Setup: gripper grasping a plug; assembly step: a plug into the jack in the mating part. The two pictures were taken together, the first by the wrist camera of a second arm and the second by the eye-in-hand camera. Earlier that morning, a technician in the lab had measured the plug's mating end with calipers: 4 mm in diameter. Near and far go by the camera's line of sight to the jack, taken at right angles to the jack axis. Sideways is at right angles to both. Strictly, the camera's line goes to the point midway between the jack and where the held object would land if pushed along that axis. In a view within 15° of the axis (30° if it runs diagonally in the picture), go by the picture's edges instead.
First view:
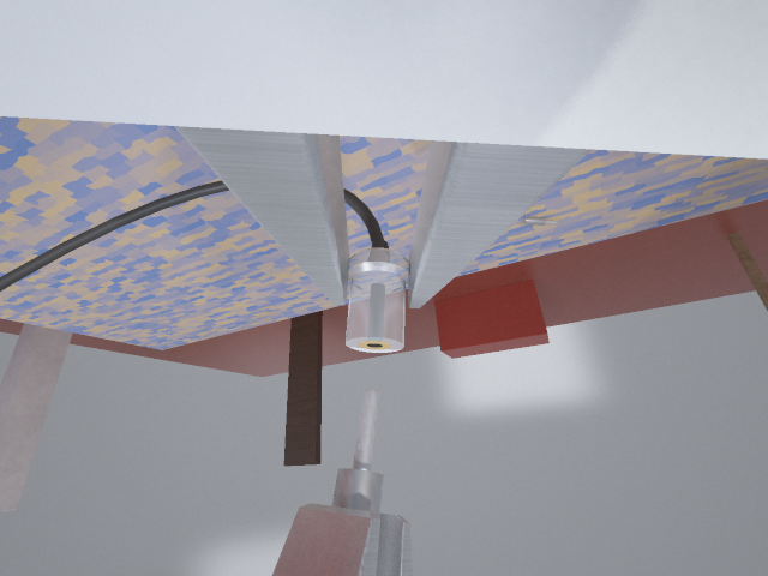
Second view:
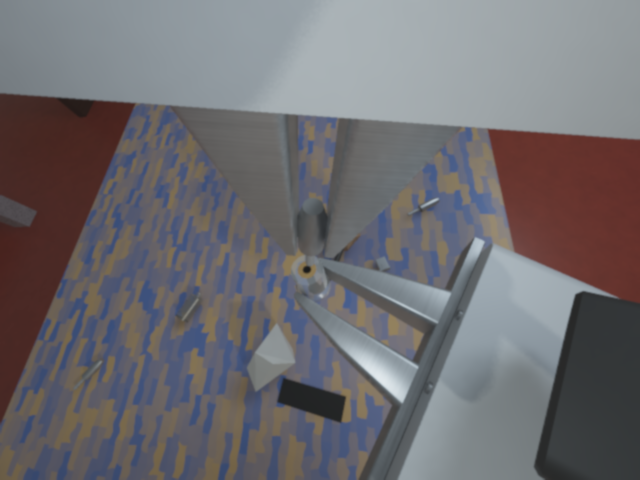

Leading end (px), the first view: [372, 391]
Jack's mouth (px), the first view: [374, 345]
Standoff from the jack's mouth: 13 mm
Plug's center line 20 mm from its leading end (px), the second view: [311, 242]
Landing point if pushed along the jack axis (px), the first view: [374, 341]
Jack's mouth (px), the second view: [306, 269]

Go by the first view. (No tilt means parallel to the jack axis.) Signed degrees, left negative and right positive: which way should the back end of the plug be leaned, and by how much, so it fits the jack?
+5°

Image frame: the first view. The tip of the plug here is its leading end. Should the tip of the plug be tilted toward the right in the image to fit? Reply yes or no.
no

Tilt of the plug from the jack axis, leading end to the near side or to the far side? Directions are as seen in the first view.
Far side
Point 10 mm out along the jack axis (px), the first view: [372, 382]
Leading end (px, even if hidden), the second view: [309, 262]

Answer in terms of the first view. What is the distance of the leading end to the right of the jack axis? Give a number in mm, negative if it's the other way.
0

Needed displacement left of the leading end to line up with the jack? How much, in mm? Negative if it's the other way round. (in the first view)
0
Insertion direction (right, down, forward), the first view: [0.04, -0.91, 0.42]
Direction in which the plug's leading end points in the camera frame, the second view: [-0.05, 0.47, 0.88]
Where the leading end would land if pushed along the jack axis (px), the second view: [313, 273]

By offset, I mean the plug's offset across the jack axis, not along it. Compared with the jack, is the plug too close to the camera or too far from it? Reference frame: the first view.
Too close

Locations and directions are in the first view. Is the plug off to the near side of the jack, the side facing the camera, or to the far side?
near
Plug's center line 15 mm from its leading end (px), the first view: [363, 457]
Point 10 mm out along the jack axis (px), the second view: [303, 261]
